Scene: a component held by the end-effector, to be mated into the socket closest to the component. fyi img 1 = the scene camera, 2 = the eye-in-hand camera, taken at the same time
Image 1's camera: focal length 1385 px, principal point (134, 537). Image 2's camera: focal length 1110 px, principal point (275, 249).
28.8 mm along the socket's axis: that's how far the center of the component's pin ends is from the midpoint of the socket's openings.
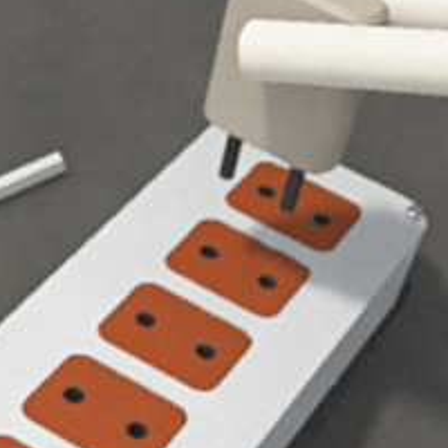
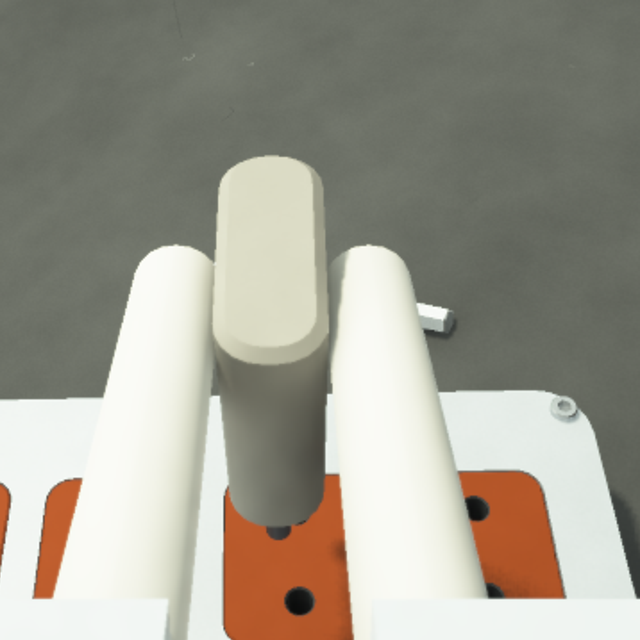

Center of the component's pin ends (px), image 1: (256, 192)
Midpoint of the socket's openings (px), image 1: (238, 266)
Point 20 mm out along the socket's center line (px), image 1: (254, 211)
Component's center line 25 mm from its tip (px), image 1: (277, 114)
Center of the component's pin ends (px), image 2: (278, 481)
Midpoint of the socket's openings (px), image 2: (297, 555)
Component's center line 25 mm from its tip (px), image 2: (275, 401)
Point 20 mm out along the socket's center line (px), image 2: (299, 504)
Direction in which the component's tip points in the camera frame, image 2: [0.02, 0.67, 0.74]
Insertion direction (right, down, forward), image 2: [0.00, 0.67, 0.74]
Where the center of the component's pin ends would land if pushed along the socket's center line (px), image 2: (278, 557)
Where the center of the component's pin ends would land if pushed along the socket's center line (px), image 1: (232, 274)
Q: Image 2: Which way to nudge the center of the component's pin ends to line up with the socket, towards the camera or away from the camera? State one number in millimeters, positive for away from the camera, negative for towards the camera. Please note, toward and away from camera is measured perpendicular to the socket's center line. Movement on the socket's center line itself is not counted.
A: 0.5
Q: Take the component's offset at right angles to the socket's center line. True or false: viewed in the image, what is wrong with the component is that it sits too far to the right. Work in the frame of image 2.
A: False
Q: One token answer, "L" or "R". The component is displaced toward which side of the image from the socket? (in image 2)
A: L
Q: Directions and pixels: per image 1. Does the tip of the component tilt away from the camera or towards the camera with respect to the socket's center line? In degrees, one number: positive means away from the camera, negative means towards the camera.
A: 1
